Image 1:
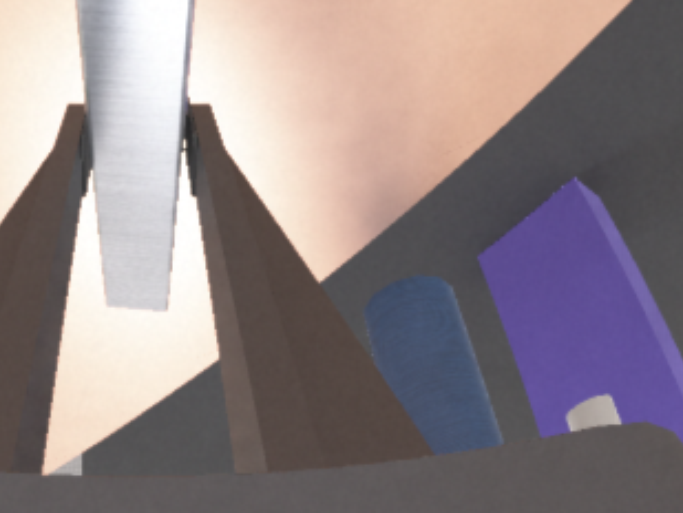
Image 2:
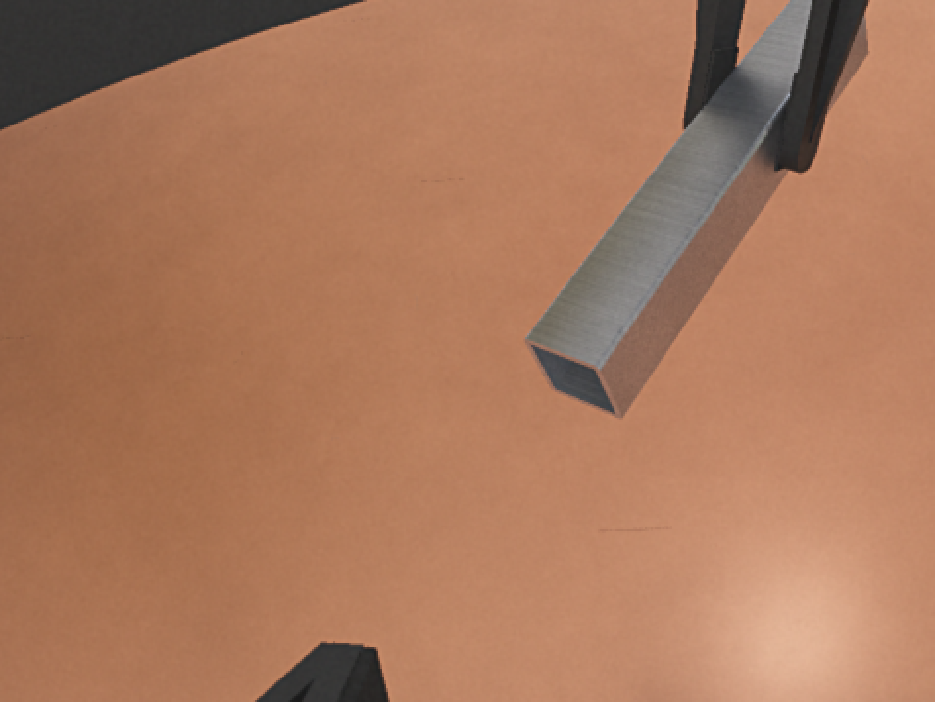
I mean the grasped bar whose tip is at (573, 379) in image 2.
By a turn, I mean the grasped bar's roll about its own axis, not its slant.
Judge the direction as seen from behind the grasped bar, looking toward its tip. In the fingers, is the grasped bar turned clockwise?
Yes

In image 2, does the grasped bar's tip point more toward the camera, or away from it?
Toward

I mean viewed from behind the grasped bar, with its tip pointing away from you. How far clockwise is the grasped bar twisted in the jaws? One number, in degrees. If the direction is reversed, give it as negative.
5
